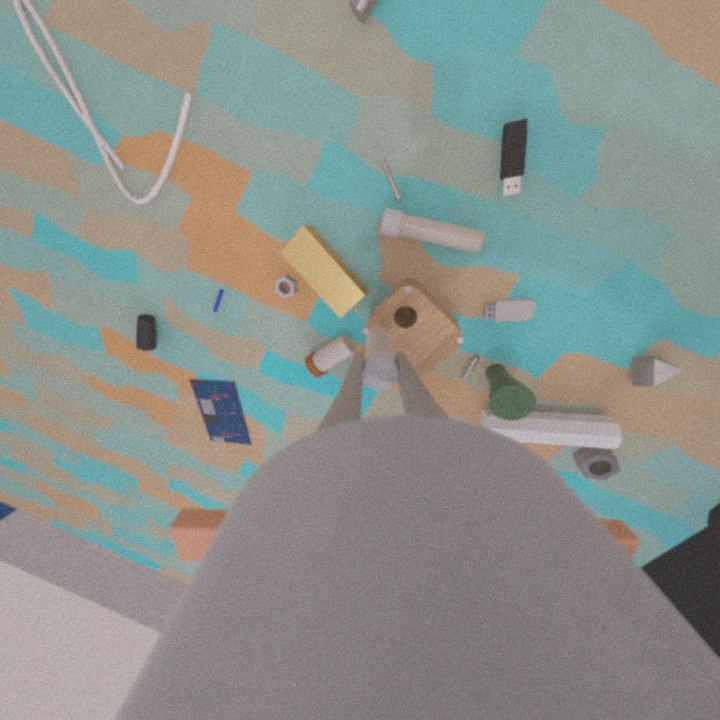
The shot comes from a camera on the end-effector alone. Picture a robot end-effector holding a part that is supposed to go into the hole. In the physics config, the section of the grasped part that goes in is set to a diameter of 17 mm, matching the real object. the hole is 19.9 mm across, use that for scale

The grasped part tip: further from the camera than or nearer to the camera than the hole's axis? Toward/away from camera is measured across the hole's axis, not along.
further
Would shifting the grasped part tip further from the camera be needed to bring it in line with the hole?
no
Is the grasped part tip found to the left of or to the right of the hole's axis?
left
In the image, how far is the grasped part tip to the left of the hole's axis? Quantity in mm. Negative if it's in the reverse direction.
19.0
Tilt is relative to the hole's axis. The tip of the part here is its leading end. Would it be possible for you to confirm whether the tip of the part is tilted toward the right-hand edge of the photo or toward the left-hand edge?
It is tilted toward the left-hand edge.
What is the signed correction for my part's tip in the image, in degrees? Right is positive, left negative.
8°
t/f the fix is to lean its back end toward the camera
false
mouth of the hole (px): (405, 317)
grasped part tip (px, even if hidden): (376, 335)
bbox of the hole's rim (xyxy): [393, 305, 417, 328]
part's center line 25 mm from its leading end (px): (377, 344)
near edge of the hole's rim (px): (409, 306)
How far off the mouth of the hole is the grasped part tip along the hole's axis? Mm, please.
Hard to tell from this far: roughly 0 to 24 mm. A closer look would settle it.
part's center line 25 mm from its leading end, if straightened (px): (372, 346)
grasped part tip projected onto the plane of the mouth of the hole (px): (378, 331)
